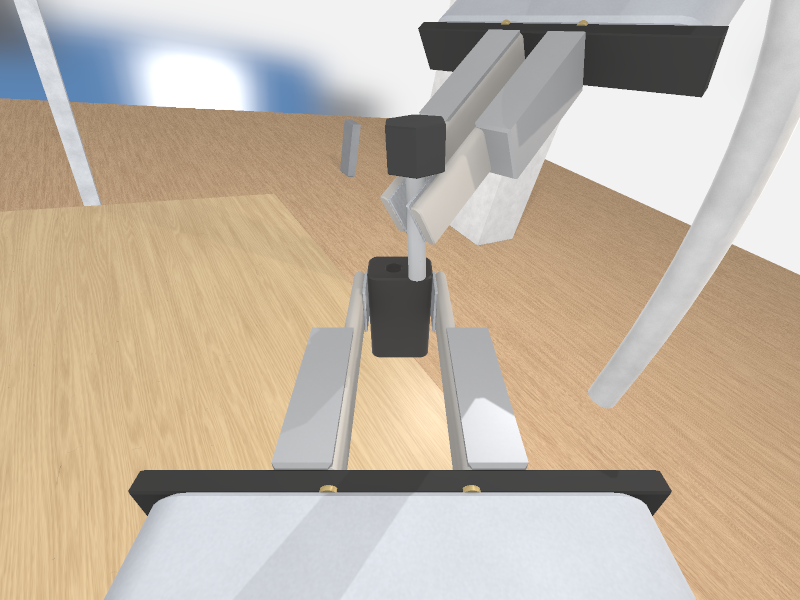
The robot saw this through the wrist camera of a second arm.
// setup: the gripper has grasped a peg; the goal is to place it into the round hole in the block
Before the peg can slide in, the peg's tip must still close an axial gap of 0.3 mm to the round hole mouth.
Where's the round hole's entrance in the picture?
x=393, y=267
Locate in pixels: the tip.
x=417, y=276
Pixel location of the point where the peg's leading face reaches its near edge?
x=417, y=281
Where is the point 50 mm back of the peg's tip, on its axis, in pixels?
x=415, y=159
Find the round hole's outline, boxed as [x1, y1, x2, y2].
[385, 263, 401, 272]
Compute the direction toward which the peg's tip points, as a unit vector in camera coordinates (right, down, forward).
[0.04, 0.80, 0.59]
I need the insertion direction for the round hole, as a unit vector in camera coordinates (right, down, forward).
[0.00, 0.80, 0.61]
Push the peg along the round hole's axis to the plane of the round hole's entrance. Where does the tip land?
x=417, y=277
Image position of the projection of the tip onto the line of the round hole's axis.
x=393, y=267
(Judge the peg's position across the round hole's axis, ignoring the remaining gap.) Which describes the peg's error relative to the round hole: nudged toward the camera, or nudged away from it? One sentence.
It's nudged toward the camera.
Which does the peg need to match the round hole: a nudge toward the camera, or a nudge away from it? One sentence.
It needs a nudge away from the camera.
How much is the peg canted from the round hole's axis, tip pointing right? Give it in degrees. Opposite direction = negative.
2.3
